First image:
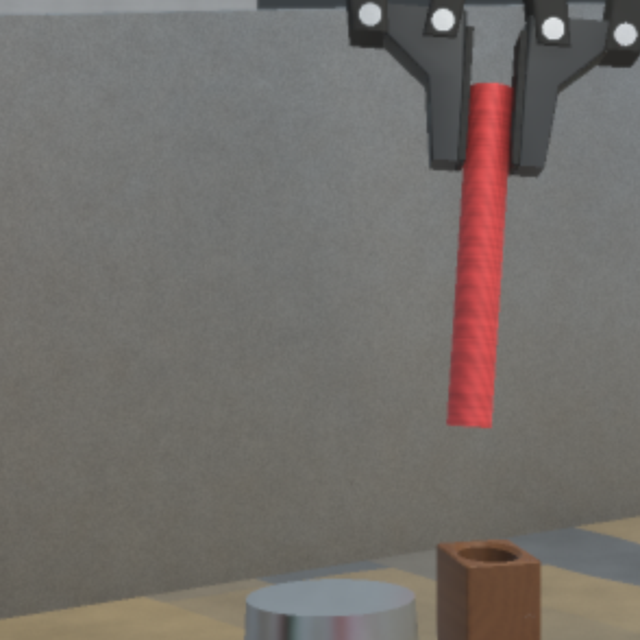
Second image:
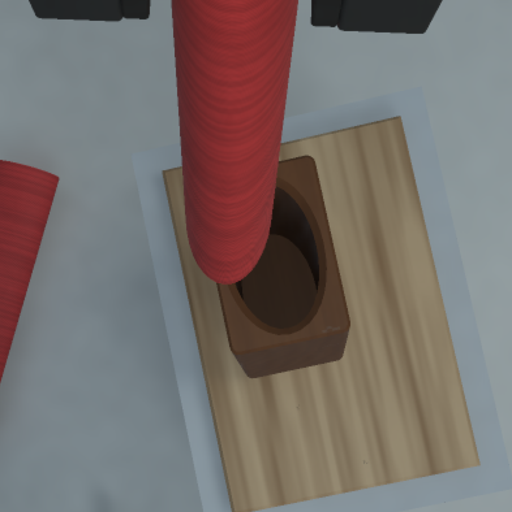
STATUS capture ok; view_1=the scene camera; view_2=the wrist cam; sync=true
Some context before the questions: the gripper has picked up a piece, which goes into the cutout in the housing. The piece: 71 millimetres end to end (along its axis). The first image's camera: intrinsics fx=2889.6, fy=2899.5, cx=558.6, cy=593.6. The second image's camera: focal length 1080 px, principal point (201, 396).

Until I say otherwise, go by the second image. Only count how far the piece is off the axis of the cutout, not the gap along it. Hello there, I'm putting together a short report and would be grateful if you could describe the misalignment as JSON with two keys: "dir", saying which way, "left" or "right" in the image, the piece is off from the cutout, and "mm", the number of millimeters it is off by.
{"dir": "left", "mm": 3.8}
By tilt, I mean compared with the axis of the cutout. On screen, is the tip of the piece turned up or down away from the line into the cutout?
down
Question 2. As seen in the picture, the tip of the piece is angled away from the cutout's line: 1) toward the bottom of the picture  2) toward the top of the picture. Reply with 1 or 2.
1
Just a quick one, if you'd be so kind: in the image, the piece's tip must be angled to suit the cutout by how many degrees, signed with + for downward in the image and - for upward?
-10°
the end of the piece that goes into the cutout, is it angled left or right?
left
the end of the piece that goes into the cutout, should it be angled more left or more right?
right
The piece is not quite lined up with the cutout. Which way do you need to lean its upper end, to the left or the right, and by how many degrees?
To the left, 5°
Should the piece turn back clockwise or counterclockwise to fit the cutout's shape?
counterclockwise
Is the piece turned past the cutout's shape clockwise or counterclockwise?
clockwise
